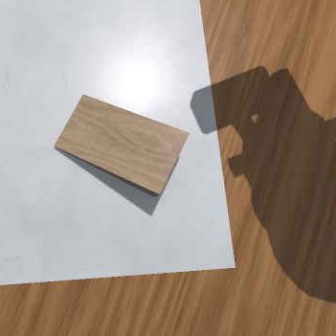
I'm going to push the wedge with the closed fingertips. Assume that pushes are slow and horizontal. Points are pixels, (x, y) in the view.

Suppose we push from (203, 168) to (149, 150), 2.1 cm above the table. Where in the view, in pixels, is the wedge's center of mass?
(131, 148)

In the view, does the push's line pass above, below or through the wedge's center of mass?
Through it

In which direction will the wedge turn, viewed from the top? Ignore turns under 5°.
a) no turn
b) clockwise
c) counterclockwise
a
